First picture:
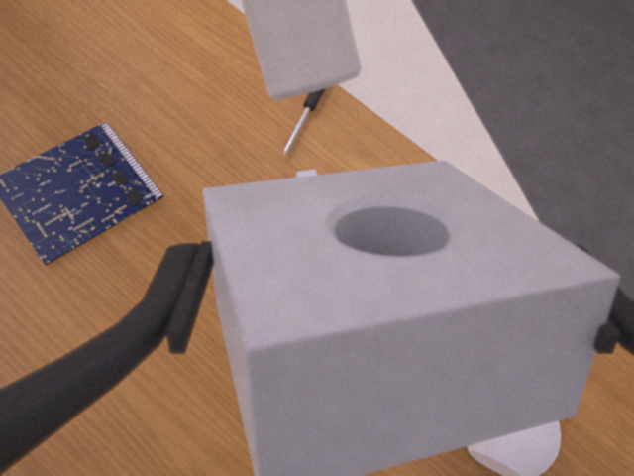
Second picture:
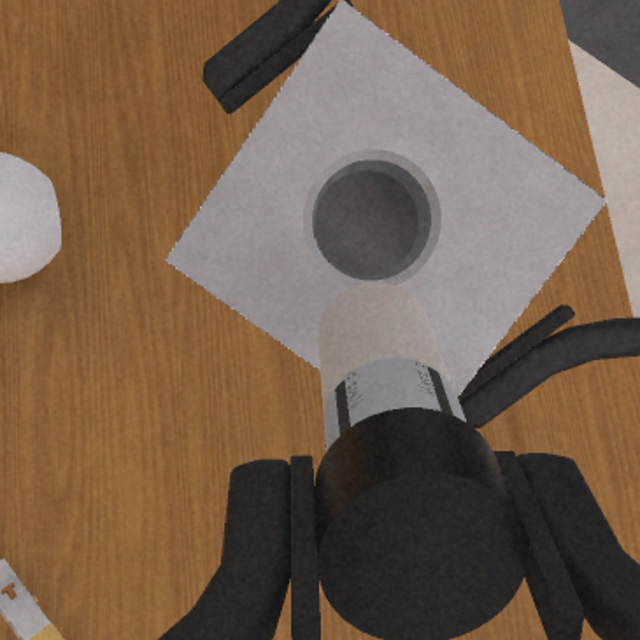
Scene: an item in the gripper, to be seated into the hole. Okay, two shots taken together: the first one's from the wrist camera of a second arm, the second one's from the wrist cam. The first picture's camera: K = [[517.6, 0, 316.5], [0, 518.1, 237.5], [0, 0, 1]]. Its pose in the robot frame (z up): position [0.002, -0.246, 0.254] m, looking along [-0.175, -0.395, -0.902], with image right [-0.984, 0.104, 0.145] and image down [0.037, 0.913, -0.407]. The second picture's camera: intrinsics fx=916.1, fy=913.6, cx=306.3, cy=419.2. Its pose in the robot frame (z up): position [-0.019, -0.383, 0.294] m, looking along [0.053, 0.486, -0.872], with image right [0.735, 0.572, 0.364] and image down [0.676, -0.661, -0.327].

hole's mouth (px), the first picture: [391, 223]
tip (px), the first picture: [316, 87]
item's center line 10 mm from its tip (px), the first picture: [300, 26]
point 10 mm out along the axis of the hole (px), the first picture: [395, 167]
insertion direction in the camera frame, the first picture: [0.01, 0.88, 0.48]
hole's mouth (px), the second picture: [372, 220]
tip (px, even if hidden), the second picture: [373, 332]
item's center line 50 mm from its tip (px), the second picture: [415, 529]
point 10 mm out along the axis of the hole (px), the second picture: [375, 219]
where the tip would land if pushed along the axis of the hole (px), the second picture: [367, 320]
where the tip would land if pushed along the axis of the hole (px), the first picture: [317, 198]

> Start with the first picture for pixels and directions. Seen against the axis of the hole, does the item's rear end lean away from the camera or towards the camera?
away

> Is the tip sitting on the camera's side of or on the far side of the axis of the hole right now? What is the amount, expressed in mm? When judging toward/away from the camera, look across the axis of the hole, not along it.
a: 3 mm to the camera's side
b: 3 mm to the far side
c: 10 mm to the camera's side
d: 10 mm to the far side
d

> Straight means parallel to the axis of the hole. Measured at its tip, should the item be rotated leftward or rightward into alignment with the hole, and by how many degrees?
Leftward, 15.5°
